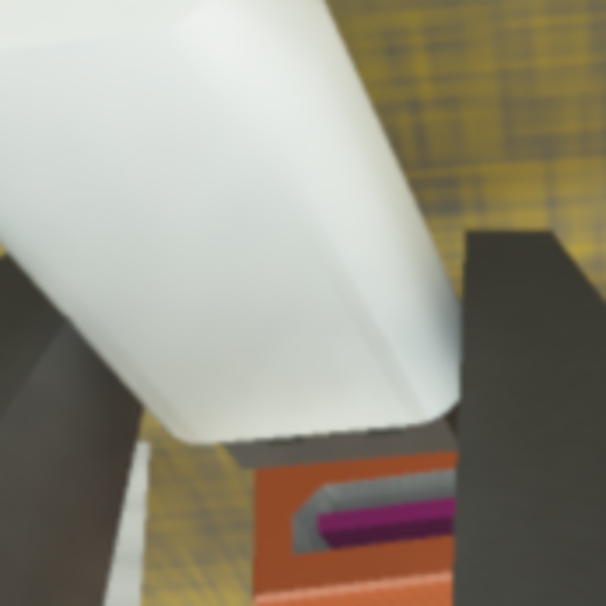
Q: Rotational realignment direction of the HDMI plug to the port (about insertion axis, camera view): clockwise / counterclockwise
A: counterclockwise
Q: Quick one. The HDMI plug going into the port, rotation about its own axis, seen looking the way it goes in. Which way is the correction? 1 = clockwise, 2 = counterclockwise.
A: 2
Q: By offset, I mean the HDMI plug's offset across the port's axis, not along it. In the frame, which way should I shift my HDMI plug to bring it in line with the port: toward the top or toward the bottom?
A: bottom
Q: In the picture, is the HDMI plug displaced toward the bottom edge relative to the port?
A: No
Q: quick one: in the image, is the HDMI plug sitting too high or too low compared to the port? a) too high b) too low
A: a
